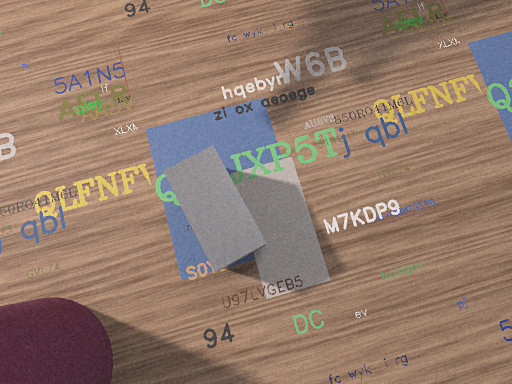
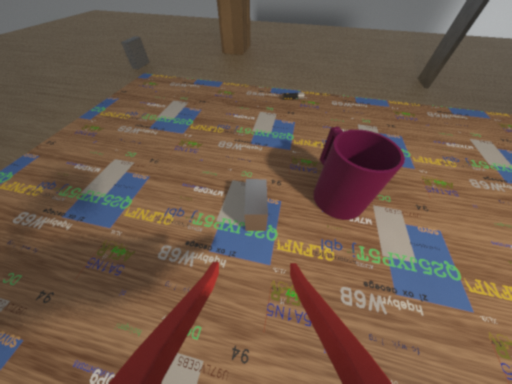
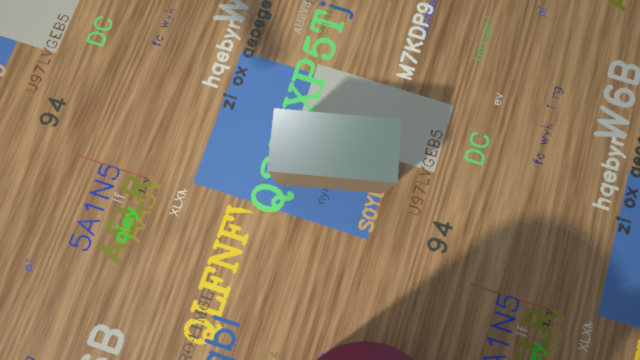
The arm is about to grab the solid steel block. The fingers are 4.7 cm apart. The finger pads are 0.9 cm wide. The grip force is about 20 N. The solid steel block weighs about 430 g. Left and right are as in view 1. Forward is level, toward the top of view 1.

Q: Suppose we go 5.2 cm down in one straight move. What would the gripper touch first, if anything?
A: Nothing
